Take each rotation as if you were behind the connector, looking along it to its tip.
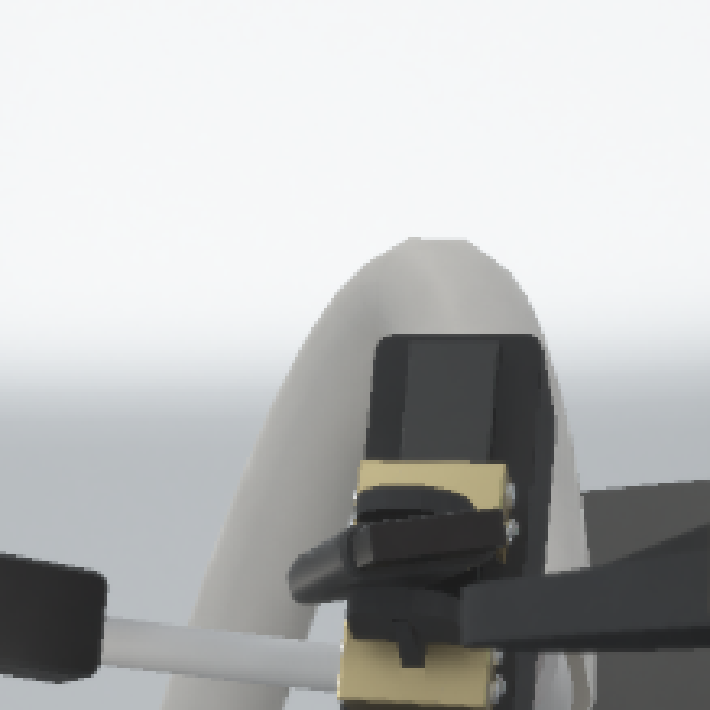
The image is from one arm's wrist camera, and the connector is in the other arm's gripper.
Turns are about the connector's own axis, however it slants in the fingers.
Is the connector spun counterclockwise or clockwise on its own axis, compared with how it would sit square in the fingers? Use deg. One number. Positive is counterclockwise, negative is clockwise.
-16
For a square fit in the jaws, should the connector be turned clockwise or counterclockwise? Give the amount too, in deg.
16° counterclockwise
